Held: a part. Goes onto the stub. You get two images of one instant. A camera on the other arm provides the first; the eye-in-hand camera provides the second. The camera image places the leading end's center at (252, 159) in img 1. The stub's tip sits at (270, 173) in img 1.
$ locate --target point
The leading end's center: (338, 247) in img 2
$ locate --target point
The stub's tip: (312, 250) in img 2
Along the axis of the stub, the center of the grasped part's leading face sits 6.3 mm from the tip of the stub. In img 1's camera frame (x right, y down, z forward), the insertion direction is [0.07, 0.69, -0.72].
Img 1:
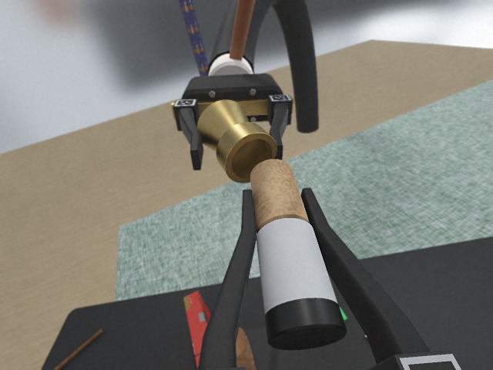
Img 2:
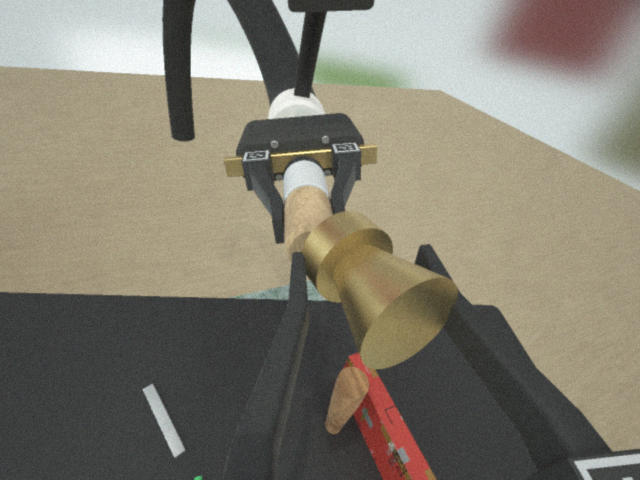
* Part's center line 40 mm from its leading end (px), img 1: (224, 127)
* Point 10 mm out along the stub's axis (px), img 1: (268, 162)
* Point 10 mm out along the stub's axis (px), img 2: (314, 266)
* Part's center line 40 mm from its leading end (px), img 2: (406, 320)
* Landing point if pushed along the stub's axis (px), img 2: (336, 238)
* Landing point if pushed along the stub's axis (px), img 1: (253, 167)
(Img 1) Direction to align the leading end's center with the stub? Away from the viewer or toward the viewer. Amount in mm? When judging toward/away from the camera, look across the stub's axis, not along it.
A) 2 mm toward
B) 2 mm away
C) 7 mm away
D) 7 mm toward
C
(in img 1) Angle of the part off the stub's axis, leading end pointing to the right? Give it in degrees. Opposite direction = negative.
22
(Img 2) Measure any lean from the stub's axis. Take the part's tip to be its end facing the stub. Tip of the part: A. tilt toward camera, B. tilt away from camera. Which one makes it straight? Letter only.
B
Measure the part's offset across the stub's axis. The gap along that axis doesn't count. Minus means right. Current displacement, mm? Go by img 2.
-10 mm
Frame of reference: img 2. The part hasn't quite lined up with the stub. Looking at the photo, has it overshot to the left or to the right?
It has overshot to the right.
